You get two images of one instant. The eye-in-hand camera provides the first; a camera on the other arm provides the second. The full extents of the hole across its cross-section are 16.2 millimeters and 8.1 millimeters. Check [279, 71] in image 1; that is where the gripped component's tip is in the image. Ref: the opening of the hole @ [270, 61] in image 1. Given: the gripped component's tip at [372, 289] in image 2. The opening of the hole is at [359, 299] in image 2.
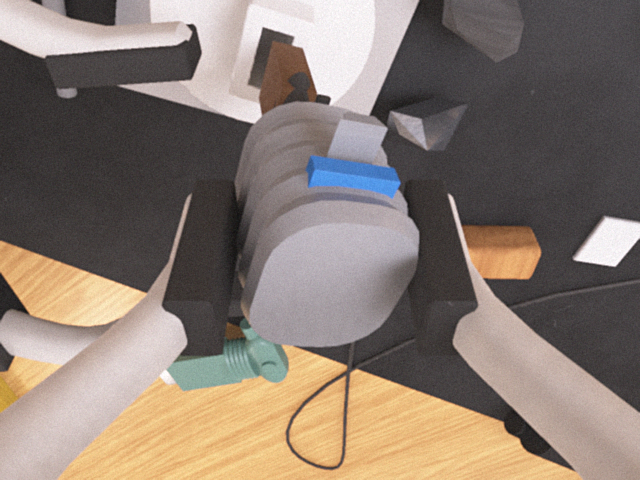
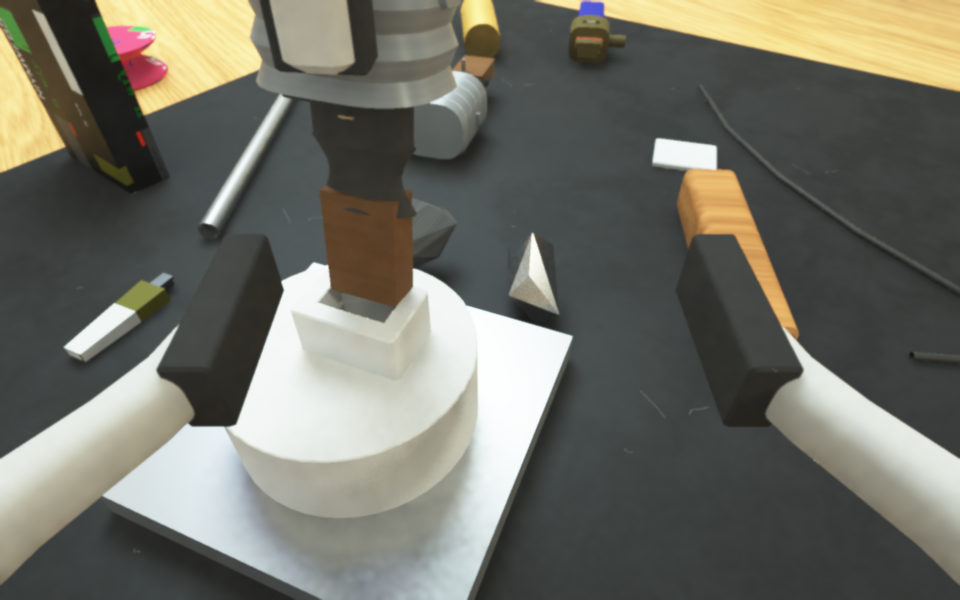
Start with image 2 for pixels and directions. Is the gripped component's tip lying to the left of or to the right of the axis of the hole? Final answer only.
Right
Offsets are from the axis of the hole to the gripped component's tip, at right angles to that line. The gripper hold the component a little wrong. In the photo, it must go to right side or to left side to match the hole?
Left side
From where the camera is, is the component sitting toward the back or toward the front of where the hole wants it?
back
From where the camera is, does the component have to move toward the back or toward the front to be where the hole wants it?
front
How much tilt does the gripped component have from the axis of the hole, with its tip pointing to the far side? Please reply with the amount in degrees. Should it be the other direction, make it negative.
-8
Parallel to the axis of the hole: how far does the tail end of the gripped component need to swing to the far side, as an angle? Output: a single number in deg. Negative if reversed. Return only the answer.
-8
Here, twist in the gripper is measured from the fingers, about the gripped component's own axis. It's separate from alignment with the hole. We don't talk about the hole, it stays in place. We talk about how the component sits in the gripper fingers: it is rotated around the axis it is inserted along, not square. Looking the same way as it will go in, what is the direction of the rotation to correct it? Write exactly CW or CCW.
CCW
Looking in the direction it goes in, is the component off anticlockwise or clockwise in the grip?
clockwise
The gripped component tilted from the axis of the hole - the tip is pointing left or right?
Left
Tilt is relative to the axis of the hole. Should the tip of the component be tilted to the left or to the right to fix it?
The tip should be tilted to the right.
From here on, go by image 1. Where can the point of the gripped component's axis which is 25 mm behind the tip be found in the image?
[292, 125]
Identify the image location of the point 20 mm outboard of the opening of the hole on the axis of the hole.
[264, 99]
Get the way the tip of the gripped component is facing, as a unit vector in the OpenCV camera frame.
[-0.17, -0.70, 0.69]
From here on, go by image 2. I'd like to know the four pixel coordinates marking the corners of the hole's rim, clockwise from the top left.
[337, 278], [402, 297], [383, 322], [317, 301]
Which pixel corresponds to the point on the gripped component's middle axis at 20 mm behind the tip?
[367, 205]
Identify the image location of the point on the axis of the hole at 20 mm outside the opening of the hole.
[344, 223]
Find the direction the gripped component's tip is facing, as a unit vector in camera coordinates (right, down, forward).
[-0.05, 0.83, 0.56]
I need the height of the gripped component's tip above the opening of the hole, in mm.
0.8
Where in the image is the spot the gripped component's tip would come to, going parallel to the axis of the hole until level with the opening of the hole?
[372, 292]
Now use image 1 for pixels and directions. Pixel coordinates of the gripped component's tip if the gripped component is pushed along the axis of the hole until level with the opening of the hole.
[280, 70]
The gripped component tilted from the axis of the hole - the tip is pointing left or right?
Left
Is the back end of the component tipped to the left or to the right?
right
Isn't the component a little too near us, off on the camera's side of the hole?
No
